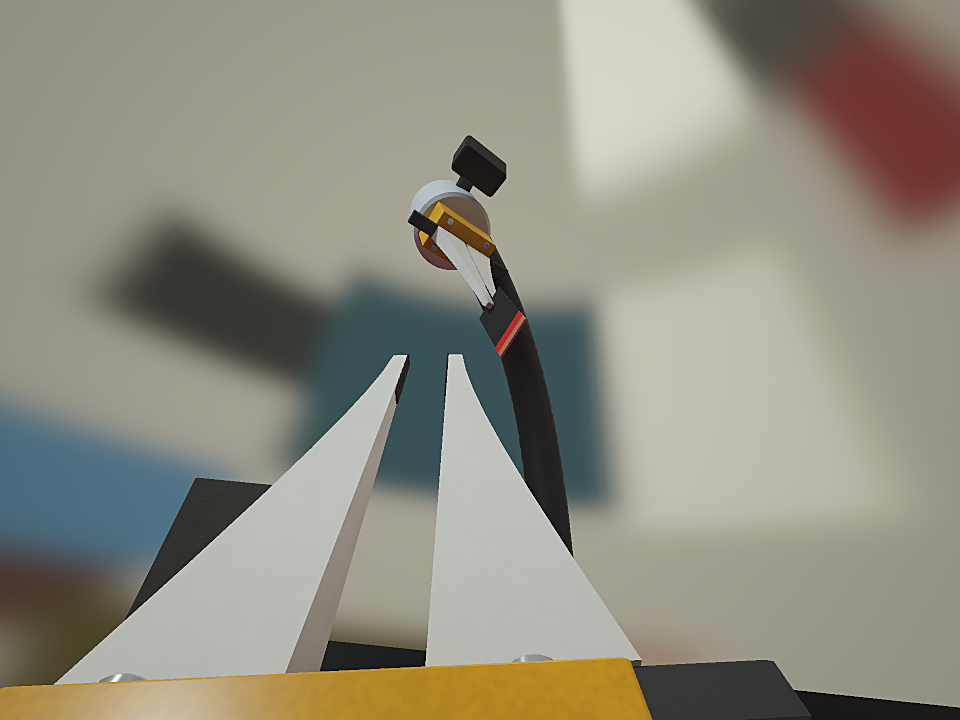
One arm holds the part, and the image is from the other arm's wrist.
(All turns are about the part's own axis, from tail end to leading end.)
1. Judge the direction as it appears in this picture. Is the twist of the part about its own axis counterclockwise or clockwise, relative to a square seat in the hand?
counterclockwise
